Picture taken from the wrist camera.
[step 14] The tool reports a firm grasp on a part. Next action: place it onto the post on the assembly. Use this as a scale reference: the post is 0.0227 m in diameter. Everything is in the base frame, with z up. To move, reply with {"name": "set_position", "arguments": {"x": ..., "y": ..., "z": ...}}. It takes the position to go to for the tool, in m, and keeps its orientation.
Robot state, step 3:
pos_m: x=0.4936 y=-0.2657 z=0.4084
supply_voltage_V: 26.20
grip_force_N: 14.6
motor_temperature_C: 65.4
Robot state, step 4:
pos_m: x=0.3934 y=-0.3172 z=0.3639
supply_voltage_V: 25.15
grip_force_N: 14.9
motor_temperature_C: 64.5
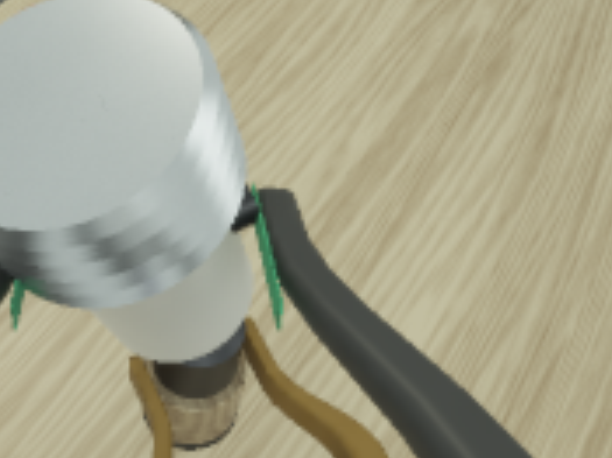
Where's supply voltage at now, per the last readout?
25.15 V
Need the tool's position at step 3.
x=0.4936 y=-0.2657 z=0.4084
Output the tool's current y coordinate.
-0.3172
